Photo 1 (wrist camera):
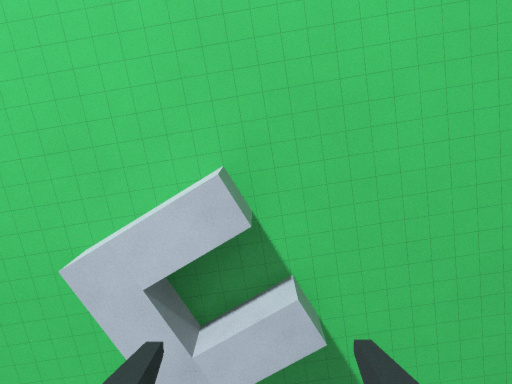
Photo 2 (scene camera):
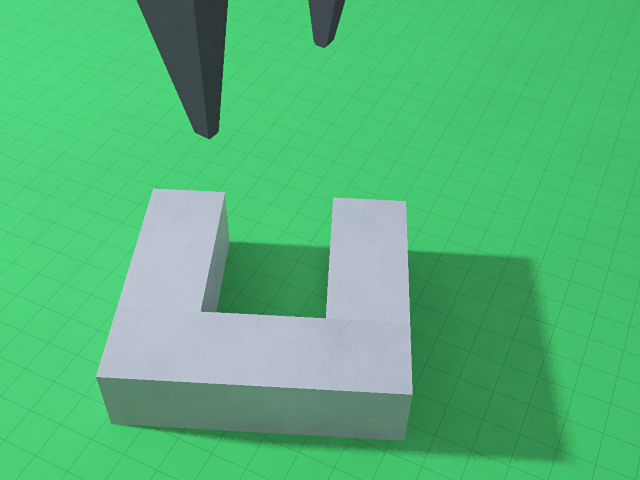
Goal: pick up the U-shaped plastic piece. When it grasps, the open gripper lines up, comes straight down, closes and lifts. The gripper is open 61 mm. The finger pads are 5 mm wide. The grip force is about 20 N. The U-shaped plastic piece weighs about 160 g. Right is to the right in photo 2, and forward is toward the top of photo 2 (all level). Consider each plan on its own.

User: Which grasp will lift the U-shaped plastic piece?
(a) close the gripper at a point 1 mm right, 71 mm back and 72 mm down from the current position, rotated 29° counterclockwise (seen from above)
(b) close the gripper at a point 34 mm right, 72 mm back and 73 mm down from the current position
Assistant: (a)

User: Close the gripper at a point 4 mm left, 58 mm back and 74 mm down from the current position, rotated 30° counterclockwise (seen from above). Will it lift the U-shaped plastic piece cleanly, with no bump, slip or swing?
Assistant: Yes

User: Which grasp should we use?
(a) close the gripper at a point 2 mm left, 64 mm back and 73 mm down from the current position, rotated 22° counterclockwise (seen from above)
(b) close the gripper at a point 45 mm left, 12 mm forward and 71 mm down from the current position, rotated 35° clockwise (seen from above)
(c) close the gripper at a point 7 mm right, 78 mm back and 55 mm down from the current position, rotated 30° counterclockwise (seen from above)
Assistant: (a)

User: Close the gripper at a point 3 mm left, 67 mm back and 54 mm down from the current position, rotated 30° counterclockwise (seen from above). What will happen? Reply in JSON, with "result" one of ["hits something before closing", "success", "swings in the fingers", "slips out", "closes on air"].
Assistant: {"result": "closes on air"}

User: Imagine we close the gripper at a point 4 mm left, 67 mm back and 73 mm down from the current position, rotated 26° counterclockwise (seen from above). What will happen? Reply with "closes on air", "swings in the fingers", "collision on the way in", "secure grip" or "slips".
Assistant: secure grip

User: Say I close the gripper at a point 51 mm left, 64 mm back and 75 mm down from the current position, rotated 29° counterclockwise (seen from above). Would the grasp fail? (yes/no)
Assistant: yes

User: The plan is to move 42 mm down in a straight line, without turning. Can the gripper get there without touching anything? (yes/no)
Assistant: yes
